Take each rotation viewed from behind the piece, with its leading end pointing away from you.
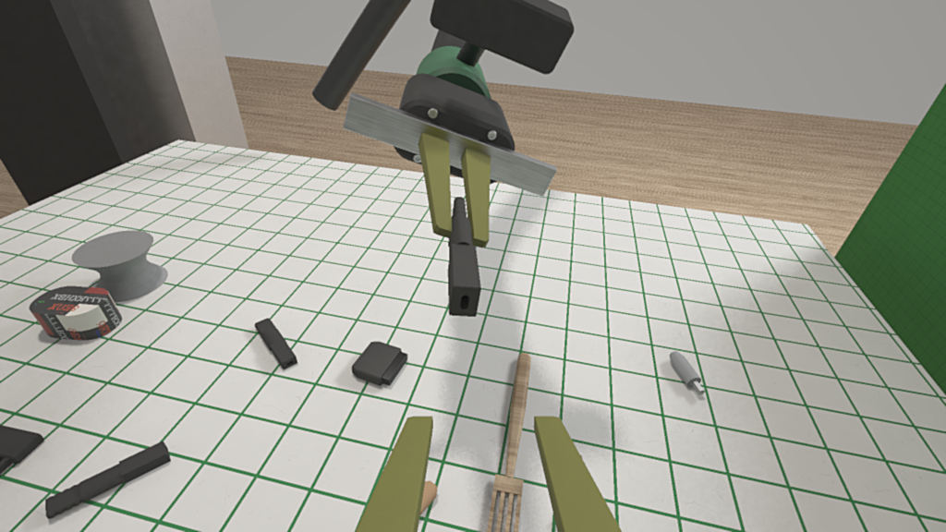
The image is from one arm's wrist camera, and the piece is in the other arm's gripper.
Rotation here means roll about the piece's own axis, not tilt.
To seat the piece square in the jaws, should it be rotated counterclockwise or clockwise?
counterclockwise

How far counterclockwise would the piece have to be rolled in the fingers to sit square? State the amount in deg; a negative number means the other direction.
13.7
